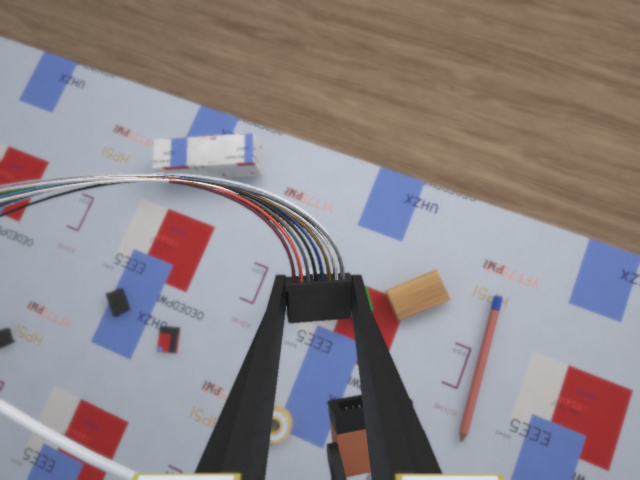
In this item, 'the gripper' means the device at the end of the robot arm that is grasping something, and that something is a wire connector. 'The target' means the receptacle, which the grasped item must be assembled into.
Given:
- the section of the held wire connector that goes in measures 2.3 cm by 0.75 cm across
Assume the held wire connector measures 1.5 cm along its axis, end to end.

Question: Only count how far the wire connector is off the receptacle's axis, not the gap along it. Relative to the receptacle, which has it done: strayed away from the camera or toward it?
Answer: toward
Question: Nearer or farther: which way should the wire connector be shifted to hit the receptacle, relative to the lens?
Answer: Farther
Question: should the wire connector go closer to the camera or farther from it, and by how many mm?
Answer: farther from the camera, 3.2 mm
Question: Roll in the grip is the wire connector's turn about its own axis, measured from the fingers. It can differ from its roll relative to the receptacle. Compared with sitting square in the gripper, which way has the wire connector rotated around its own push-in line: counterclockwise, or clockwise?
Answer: It has rotated counterclockwise, by 9 degrees.
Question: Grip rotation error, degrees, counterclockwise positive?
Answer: +9°
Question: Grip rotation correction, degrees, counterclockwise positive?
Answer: -9°
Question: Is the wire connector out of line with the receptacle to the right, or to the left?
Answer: left
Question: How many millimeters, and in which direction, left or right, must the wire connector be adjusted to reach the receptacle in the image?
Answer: 15.2 mm, right
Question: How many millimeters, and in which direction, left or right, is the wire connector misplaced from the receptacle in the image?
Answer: 15.2 mm, left
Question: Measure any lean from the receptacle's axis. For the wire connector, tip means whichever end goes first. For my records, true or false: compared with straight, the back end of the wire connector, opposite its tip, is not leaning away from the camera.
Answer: True
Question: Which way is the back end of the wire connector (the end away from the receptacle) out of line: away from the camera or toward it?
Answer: Toward it
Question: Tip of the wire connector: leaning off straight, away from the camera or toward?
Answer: Away
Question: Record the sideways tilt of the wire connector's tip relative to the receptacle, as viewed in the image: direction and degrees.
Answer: Left, 6°
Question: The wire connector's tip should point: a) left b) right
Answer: b
